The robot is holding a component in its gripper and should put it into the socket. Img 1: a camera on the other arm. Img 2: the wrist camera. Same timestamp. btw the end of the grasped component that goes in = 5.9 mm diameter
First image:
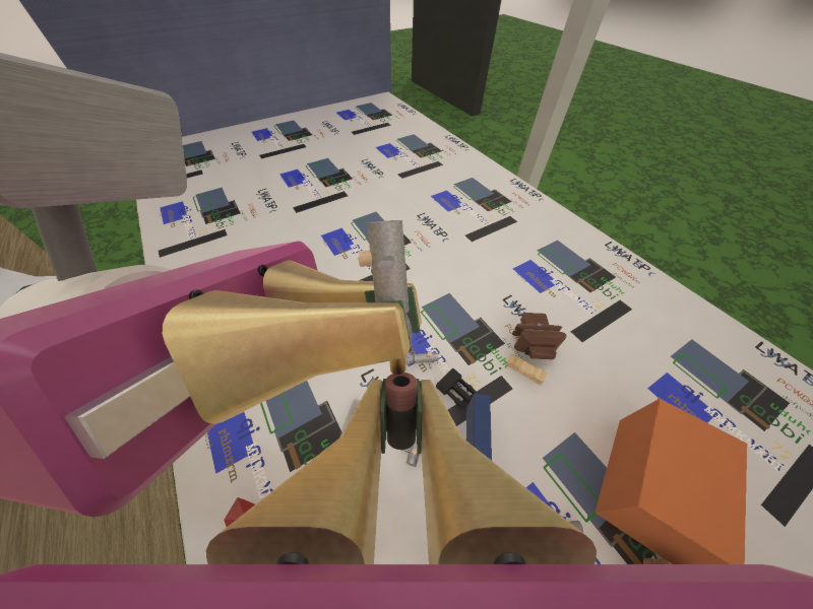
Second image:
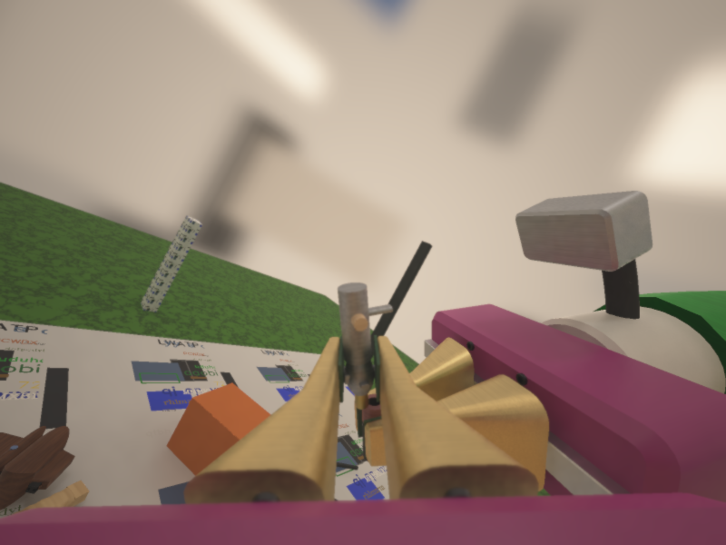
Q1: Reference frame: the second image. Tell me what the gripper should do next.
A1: Swing the component's back end 3 degrees to the right and 6 degrees away from the viewer, pivoting on its tip. Move the component 5.3 mm to the right and 2.7 mm away from the viewer. Then push it straight in.

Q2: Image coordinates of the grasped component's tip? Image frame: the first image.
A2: (398, 370)

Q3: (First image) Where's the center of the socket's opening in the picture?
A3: (401, 381)

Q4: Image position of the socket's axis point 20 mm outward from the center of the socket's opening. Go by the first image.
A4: (401, 330)

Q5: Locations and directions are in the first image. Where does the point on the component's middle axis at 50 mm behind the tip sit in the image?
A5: (385, 232)

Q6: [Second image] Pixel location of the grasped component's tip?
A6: (362, 404)

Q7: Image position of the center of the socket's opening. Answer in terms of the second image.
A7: (374, 401)

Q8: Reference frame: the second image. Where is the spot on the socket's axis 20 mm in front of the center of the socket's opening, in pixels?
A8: (373, 359)

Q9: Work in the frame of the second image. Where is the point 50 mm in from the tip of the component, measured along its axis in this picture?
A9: (352, 295)

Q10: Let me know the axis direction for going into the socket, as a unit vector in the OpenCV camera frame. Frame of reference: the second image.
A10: [0.02, 0.98, 0.17]

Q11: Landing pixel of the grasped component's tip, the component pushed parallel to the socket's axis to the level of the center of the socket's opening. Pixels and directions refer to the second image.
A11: (362, 405)

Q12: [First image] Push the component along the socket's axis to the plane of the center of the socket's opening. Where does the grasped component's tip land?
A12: (398, 371)

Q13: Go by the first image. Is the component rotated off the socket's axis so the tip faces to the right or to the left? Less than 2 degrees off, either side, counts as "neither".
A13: right
